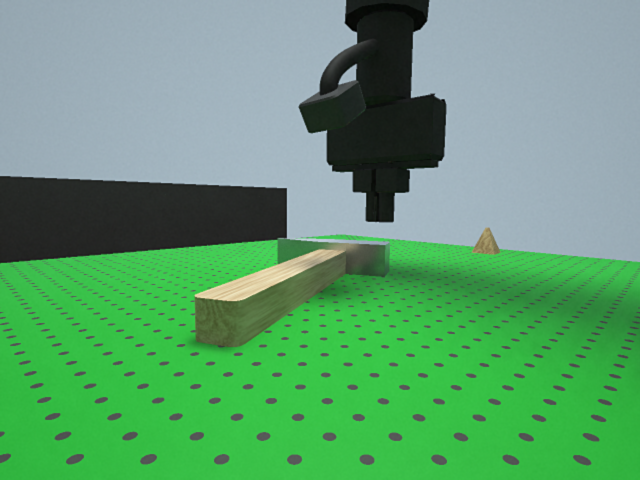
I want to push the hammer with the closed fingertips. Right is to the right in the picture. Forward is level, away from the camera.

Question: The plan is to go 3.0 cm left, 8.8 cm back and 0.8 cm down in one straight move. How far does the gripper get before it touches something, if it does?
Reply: All the way
